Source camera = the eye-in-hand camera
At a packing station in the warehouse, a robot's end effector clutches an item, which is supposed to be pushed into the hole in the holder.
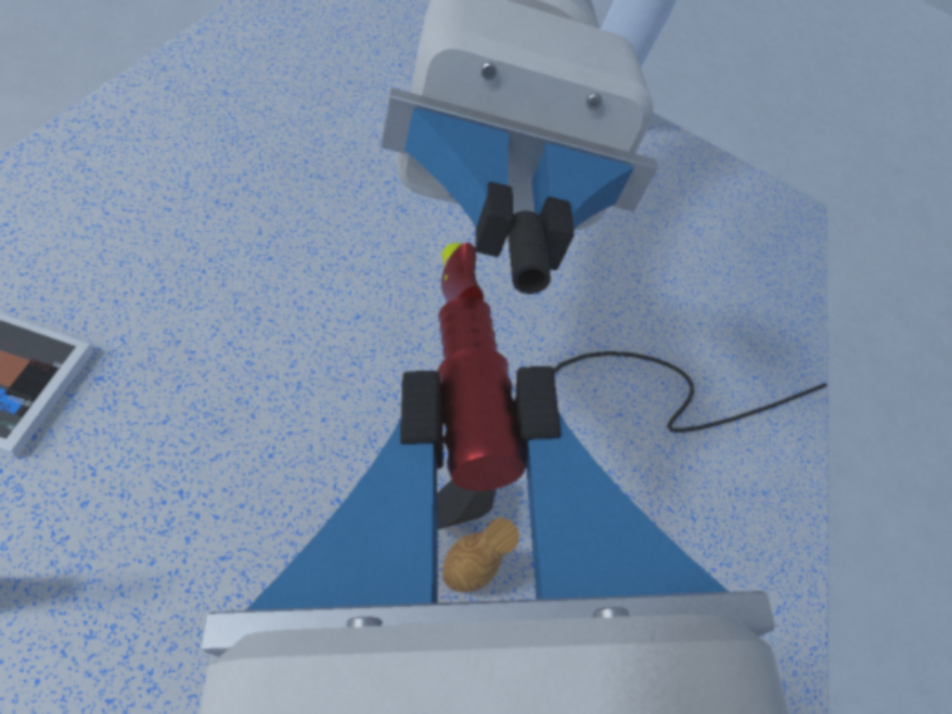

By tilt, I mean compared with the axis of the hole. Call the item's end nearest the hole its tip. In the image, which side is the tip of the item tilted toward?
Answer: Left

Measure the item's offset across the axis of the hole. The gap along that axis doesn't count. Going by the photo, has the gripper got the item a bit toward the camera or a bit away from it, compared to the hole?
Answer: A bit toward the camera, 12 mm.

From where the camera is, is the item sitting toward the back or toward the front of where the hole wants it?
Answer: front

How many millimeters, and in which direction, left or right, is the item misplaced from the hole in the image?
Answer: 19 mm, left

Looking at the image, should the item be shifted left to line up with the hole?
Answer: No

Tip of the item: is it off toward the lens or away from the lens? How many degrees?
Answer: Toward the lens, 4°
